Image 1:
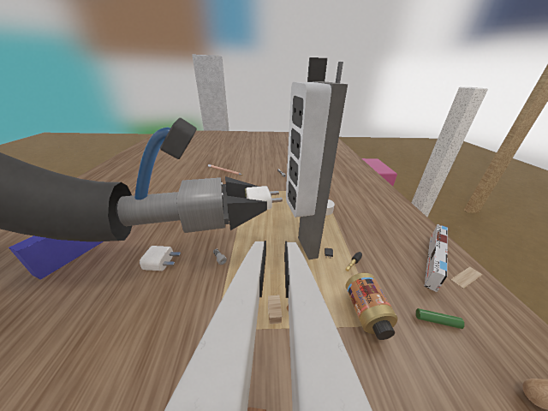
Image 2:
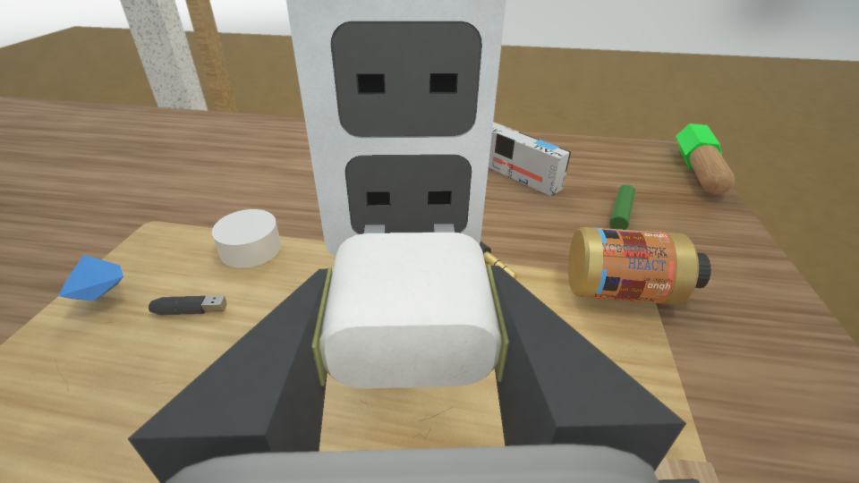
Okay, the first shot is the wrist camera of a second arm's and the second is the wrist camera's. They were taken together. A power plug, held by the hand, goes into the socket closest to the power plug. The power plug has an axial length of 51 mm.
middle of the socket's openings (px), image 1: [291, 195]
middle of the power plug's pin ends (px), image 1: [280, 196]
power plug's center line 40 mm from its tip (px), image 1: [255, 198]
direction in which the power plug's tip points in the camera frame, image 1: [0.97, -0.11, 0.23]
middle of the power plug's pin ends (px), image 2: [409, 228]
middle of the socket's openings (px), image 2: [409, 198]
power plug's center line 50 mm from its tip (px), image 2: [411, 354]
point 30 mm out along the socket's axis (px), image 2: [409, 251]
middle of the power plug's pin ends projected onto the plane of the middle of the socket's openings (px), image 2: [409, 197]
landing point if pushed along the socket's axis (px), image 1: [291, 194]
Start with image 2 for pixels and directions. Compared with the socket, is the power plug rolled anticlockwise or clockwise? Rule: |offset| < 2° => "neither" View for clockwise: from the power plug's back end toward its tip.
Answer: neither
